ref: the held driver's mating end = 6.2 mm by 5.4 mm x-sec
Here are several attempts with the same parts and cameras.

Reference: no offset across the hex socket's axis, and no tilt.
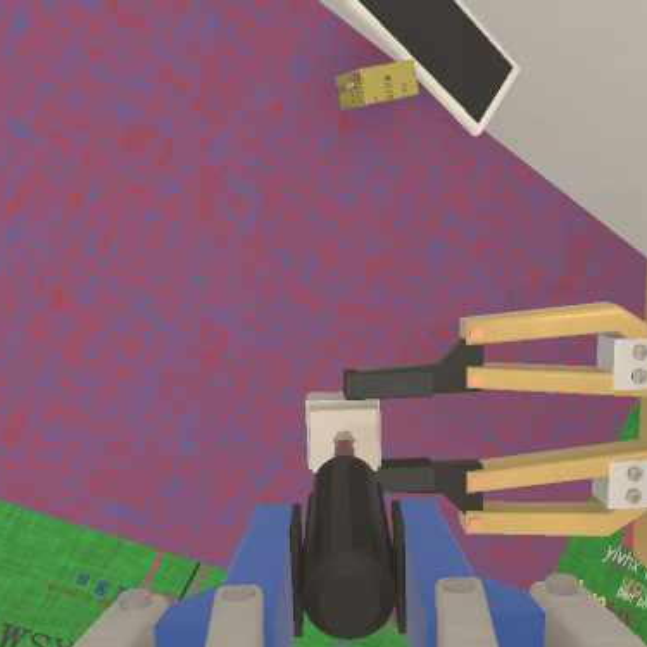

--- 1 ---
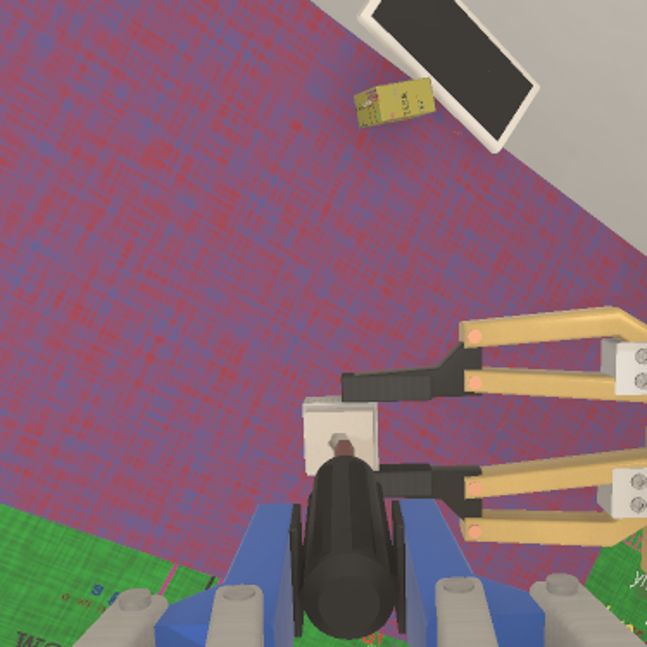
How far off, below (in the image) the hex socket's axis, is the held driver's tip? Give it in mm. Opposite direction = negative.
0.0
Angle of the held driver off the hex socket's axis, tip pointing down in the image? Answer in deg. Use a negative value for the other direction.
-2
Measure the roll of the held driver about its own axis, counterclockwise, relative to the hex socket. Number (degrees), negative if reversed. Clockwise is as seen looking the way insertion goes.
0
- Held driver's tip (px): [344, 447]
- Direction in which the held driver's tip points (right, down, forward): [-0.02, -0.22, 0.98]

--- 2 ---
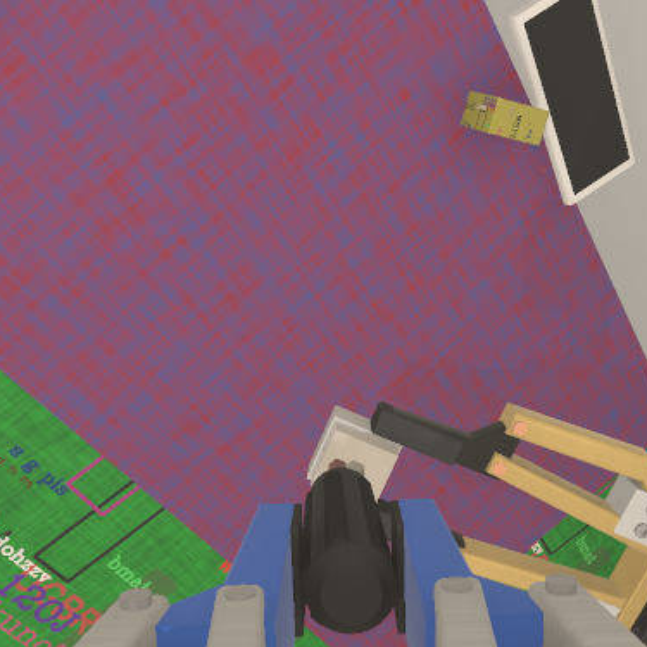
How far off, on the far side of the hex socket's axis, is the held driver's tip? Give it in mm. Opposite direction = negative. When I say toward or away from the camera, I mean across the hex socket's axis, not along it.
-2.1
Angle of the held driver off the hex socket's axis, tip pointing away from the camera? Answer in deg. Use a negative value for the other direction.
8
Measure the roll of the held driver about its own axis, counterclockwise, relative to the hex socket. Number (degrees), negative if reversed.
2
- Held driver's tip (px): [337, 467]
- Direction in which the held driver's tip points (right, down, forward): [-0.04, -0.14, 0.99]

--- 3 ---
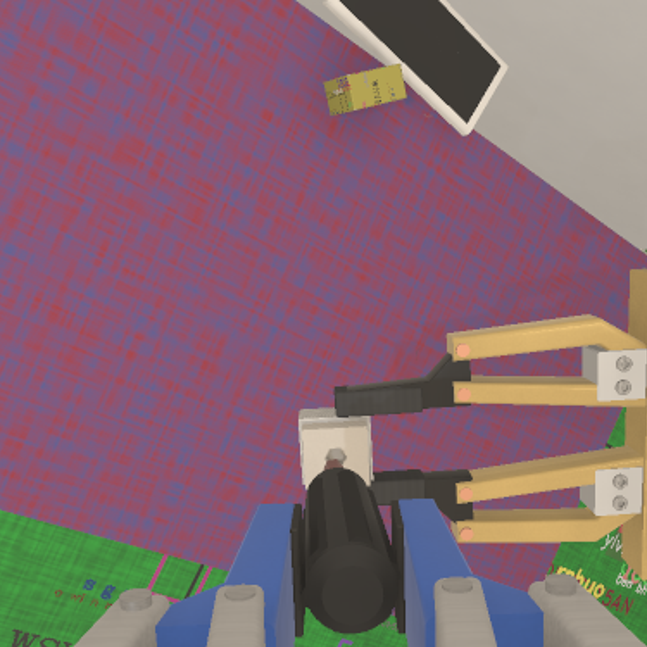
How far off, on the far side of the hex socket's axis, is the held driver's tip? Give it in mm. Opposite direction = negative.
-1.3
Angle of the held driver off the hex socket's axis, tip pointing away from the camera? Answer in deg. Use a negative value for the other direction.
6
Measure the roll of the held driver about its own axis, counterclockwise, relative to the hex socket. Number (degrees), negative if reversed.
6
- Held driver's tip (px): [333, 467]
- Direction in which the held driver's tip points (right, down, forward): [-0.06, -0.14, 0.99]

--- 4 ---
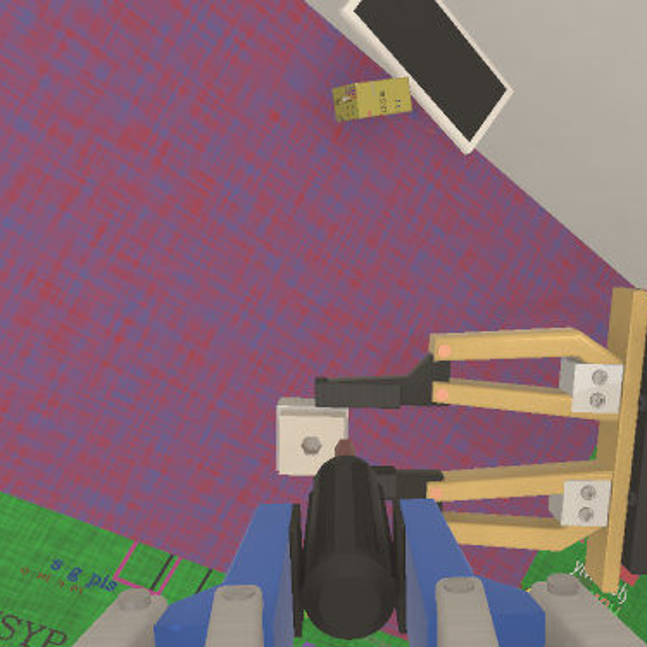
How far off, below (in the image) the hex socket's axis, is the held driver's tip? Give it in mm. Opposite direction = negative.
-4.6
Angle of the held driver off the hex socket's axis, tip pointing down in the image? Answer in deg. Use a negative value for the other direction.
0
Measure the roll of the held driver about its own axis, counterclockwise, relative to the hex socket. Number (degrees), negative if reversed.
-1
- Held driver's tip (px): [344, 447]
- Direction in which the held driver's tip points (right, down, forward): [-0.02, -0.22, 0.98]

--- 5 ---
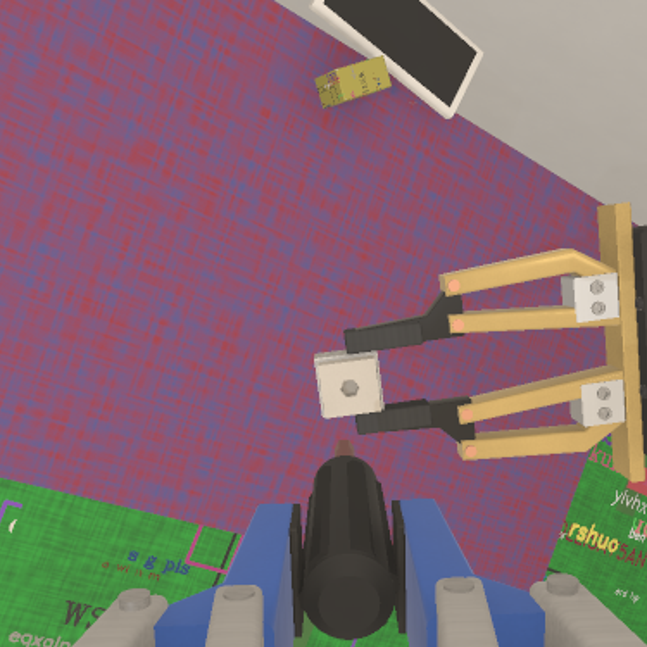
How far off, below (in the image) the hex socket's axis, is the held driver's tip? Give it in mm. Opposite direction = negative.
8.5
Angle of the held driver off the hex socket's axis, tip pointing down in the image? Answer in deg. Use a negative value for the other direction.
0
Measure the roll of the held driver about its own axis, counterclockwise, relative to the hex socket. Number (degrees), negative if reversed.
-3
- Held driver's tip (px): [344, 447]
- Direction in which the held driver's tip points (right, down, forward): [-0.02, -0.22, 0.98]

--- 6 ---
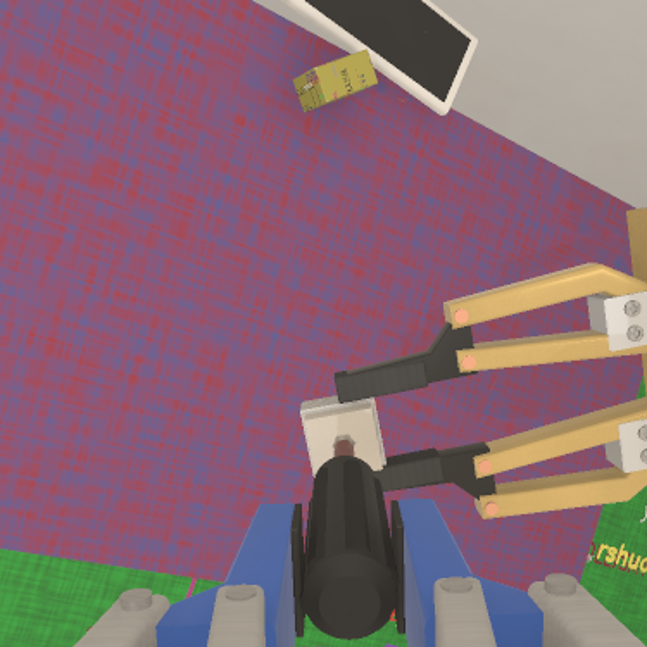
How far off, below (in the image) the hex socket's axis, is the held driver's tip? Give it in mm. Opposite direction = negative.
-0.1
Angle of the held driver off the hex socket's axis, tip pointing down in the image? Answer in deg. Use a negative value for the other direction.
0
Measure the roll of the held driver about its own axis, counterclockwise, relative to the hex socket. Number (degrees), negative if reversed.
0
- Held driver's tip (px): [343, 448]
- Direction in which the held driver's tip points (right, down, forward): [-0.02, -0.22, 0.98]

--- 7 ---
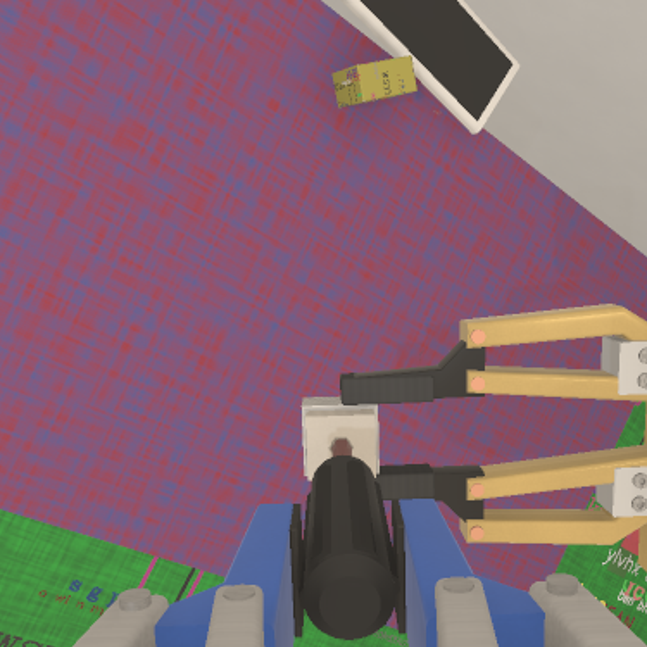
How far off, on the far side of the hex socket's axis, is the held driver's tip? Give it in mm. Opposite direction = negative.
-0.1
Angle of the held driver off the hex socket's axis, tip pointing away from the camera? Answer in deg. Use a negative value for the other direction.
0
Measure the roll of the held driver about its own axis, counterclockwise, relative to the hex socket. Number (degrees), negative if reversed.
0
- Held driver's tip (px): [341, 447]
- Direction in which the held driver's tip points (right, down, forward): [-0.03, -0.22, 0.98]
